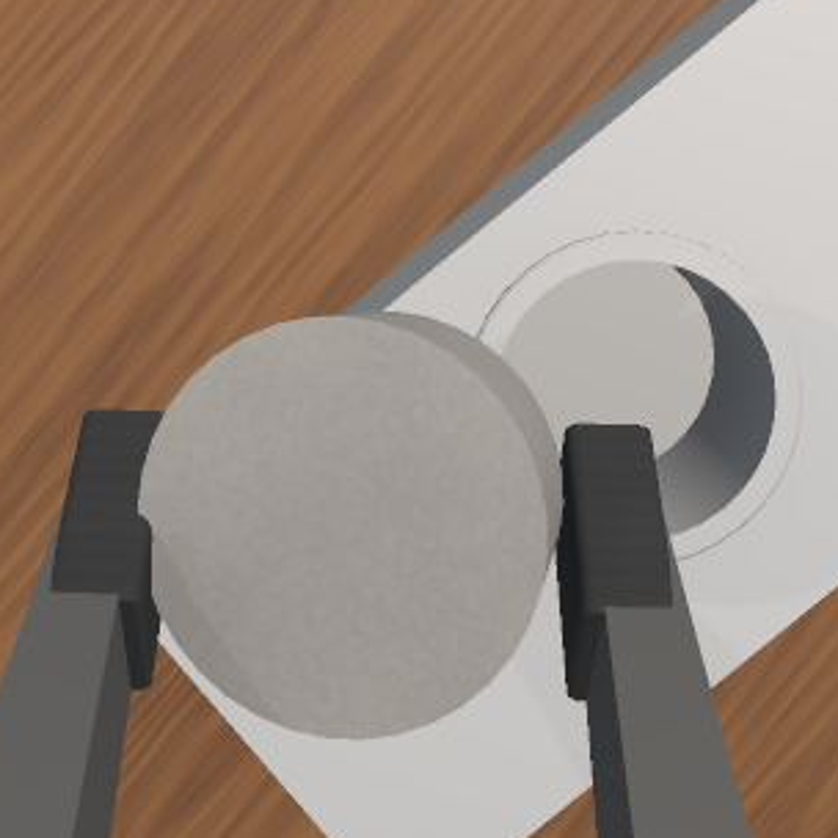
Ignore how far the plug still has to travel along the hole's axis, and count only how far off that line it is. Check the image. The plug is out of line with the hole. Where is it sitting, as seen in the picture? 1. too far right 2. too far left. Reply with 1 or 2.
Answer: 2
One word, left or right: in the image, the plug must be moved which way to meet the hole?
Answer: right
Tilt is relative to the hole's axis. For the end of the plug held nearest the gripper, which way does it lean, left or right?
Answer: left
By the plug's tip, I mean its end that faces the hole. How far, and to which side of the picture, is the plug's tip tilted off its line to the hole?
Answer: 14.0° to the right
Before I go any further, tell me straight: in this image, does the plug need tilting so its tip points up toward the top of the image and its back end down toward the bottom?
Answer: Yes
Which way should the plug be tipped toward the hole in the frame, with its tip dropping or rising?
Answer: rising
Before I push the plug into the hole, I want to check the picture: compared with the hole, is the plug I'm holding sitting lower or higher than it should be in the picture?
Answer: lower
